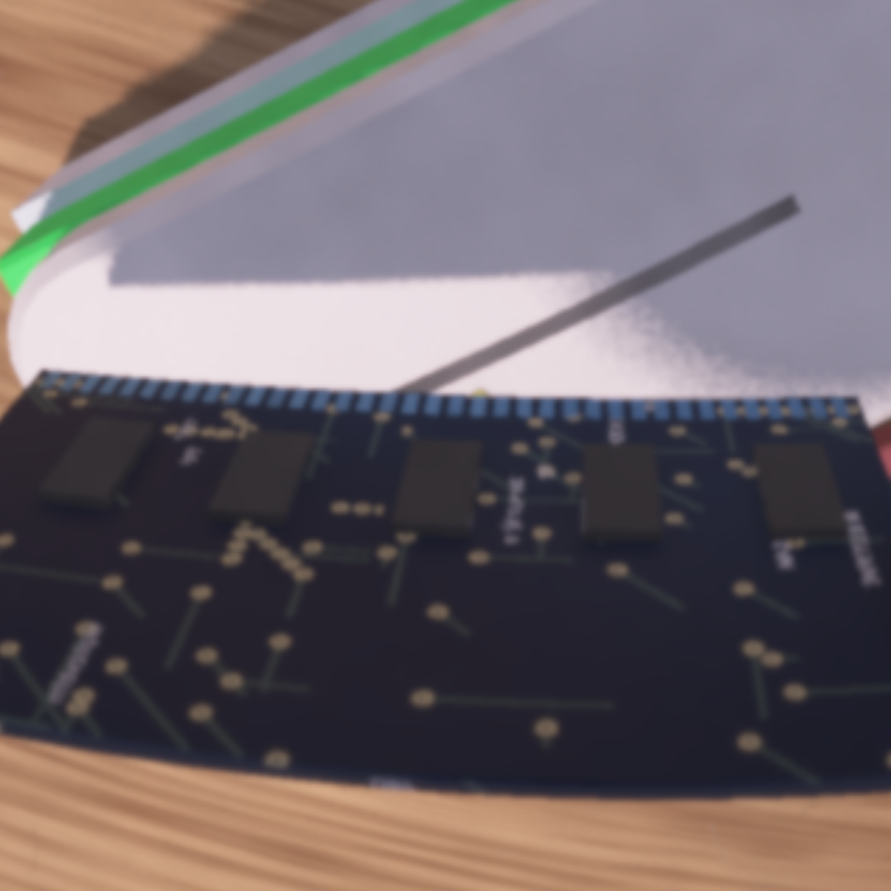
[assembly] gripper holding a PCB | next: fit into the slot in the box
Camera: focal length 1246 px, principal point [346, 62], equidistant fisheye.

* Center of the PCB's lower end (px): [436, 399]
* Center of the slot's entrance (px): [462, 368]
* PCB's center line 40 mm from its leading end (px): [367, 701]
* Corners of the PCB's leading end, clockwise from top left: [57, 368], [839, 394], [837, 410], [59, 383]
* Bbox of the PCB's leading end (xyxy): [57, 368, 839, 410]
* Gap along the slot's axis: 16.8 mm
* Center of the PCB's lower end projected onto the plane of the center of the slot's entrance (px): [439, 327]
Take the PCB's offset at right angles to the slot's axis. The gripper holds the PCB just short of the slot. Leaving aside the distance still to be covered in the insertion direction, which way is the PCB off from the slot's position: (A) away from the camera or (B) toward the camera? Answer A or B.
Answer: B
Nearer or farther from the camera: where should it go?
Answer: farther
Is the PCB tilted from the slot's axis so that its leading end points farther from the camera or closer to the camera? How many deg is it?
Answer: Closer, 3°
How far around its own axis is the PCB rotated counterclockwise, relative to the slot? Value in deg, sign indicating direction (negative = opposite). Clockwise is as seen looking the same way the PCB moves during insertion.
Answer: -27
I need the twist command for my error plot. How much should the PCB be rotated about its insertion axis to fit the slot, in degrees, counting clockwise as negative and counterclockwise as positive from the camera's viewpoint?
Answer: 27°
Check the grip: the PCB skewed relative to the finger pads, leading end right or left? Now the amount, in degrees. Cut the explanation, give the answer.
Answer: Right, 10°
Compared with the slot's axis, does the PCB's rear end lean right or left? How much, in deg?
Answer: Left, 5°
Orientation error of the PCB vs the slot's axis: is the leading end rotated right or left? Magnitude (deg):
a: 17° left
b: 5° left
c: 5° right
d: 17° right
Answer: c
